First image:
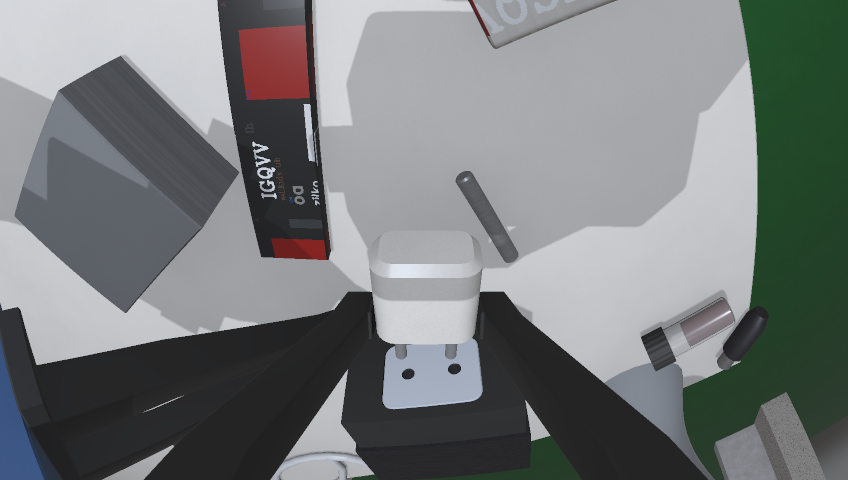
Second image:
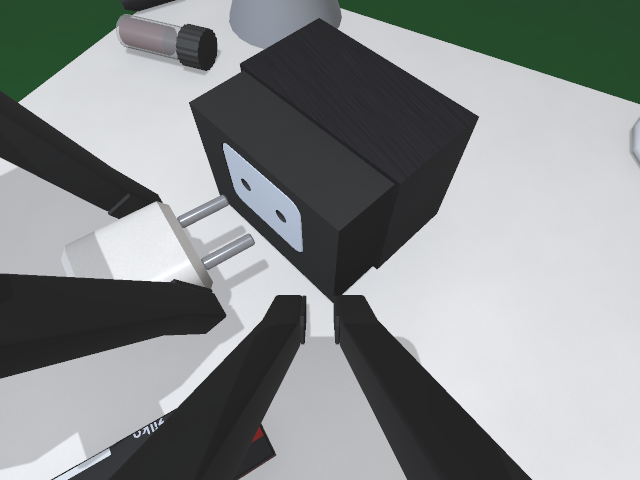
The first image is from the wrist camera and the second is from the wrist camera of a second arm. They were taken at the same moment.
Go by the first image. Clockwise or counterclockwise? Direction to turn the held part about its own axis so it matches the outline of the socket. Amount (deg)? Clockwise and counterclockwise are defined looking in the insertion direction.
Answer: 0°
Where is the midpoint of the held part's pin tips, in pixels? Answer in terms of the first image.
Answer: [426, 355]
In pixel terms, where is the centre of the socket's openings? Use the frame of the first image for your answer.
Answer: [431, 371]
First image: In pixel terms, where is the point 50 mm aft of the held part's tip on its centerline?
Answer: [426, 255]
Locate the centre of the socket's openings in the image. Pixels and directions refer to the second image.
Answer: [263, 200]
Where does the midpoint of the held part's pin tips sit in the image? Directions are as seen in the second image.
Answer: [239, 218]
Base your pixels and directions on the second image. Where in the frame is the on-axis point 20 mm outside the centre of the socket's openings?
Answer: [217, 234]
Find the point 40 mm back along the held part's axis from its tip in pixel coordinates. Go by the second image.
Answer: [127, 276]
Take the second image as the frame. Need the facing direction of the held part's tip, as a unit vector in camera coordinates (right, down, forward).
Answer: [0.84, -0.48, 0.26]
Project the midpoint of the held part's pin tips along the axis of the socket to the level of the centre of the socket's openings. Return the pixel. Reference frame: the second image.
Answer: [263, 200]
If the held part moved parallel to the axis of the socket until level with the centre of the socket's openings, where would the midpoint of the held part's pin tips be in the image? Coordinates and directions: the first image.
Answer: [431, 371]
